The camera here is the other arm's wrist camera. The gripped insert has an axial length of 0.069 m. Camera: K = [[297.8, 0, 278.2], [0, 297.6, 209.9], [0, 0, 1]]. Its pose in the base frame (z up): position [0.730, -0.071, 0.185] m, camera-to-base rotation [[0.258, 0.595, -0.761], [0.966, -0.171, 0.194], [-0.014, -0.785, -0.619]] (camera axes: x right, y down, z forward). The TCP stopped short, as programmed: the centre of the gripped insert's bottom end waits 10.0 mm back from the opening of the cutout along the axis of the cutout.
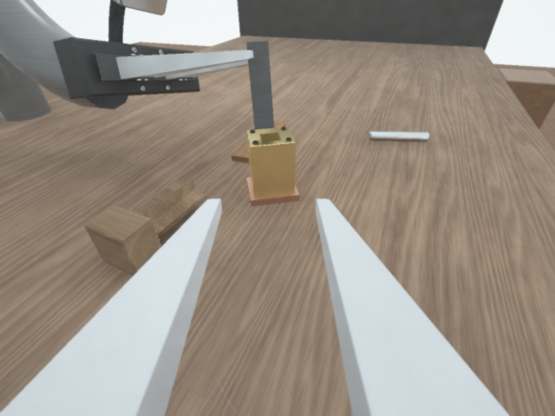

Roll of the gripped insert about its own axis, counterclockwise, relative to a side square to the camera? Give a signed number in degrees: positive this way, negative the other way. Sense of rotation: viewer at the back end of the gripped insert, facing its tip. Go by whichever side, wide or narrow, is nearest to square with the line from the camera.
2

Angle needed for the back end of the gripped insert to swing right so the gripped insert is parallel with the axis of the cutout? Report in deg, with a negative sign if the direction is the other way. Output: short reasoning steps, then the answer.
Tip at [264, 127]
50 mm back along its center line: [259, 68]
If it were straight, that would be at [261, 69]
The difference has a component of 2.5 px left
At about 1.18 px/mm, that's 2.5 / 1.18 = 2.1 mm
Its back end leans asin(2.1 / 50) = 2° that way, so its tip points right
=> 2

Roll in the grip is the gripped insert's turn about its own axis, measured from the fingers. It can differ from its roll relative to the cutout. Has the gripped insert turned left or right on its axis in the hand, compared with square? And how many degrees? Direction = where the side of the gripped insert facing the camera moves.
31 degrees right

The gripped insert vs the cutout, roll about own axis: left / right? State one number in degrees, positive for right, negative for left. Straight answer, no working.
-5

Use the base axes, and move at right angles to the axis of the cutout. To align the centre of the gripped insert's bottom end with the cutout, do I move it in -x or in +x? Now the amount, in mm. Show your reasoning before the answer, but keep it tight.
Move right ≈ 5.5 mm, along [0.21, 0.98, 0.00]
Move away from the camera ≈ 0.8 mm, along [-0.98, 0.21, 0.00]
x: 5.5 × 0.21 + 0.8 × -0.98 = 0.4 mm
=> 0.4 mm +x

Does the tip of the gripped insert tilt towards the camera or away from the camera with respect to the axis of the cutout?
towards

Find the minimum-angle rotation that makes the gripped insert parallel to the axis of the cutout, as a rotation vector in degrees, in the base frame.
[1, 17, 0]

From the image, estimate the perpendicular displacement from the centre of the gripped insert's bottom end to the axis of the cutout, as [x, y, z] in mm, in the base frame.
[0.4, 5.6, 0.0]

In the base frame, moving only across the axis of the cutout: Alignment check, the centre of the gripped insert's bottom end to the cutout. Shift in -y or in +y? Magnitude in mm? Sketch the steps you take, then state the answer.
Move right ≈ 5.5 mm, along [0.21, 0.98, 0.00]
Move away from the camera ≈ 0.8 mm, along [-0.98, 0.21, 0.00]
y: 5.5 × 0.98 + 0.8 × 0.21 = 5.6 mm
=> 5.6 mm +y

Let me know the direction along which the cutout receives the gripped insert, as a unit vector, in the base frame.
[0.00, 0.00, -1.00]

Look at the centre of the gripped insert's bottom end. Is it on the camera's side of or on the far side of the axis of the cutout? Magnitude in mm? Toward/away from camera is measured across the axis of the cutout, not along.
Can't tell exactly from this view: probably between 5.0 mm to the camera's side and 5.0 mm to the far side. A closer look or another angle would help.

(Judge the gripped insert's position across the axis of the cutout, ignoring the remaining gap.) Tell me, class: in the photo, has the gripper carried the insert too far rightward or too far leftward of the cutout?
It has carried it too far leftward.

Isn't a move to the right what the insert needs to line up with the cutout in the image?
Yes

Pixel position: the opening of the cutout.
[270, 137]

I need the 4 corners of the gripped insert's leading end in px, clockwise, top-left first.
[254, 127], [272, 125], [273, 127], [255, 129]

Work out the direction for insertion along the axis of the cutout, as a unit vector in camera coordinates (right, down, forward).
[0.01, 0.79, 0.62]

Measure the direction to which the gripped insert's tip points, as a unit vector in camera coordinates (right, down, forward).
[0.07, 0.93, 0.37]

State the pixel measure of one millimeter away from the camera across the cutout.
0.4

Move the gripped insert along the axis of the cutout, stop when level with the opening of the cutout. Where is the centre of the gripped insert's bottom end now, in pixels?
[264, 137]

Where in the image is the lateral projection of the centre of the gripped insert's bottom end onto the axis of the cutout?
[270, 127]
